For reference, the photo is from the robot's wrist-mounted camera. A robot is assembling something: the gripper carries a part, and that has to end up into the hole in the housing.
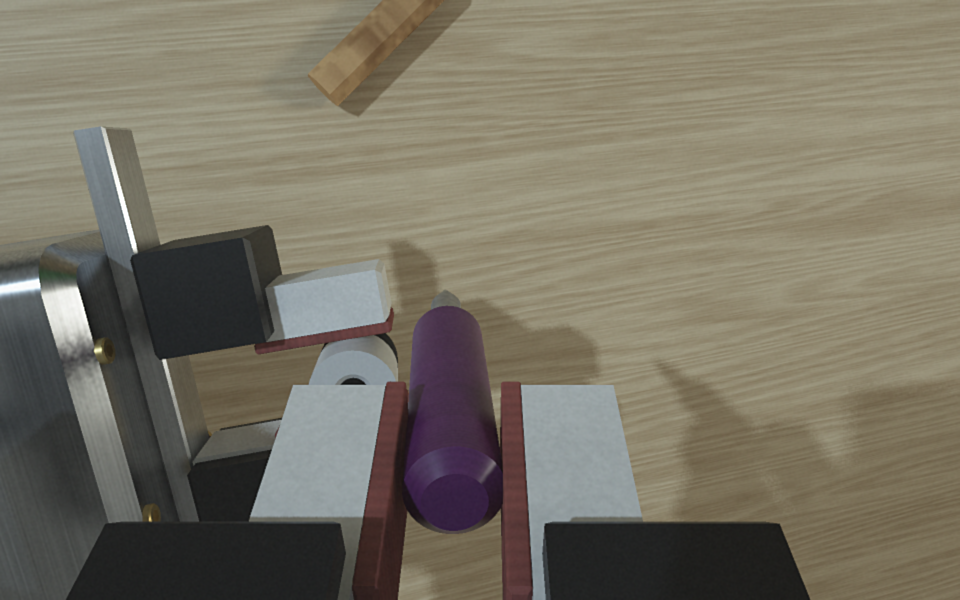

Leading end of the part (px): (445, 291)
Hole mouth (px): (353, 393)
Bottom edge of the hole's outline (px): (353, 407)
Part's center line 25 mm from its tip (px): (447, 345)
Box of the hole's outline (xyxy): [337, 379, 368, 407]
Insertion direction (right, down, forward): [-0.12, -0.20, 0.97]
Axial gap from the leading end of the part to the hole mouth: 2.2 mm
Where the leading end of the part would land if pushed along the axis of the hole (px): (444, 289)
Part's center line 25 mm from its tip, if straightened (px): (455, 321)
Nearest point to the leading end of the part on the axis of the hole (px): (352, 397)
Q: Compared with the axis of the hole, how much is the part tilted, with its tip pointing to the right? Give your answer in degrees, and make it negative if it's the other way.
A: 2.8
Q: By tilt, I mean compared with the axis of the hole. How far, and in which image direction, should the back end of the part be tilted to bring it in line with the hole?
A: 2.8° to the right
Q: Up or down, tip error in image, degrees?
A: Up 8.8°
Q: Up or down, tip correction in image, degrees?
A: Down 8.8°
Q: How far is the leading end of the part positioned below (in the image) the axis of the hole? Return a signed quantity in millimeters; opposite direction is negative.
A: -20.3
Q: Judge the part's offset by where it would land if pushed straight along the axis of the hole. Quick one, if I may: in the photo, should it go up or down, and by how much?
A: Down, 20.3 mm
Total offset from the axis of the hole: 27.3 mm
